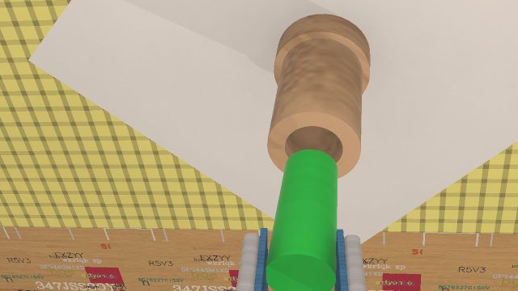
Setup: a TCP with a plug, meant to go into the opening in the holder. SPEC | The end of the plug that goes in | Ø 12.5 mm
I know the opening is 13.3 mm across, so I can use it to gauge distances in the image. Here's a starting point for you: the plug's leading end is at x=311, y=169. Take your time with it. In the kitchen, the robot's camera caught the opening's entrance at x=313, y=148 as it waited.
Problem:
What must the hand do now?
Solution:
It's lined up and straight, so guide it straight in.
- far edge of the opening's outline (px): x=311, y=169
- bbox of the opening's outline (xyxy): [284, 126, 342, 169]
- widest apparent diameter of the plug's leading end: 53 px
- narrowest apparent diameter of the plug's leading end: 38 px
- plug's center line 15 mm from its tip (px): x=306, y=220
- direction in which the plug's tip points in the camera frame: [0.10, -0.62, 0.78]
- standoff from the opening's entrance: 7.4 mm
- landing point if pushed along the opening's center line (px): x=313, y=147
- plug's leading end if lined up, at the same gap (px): x=311, y=170
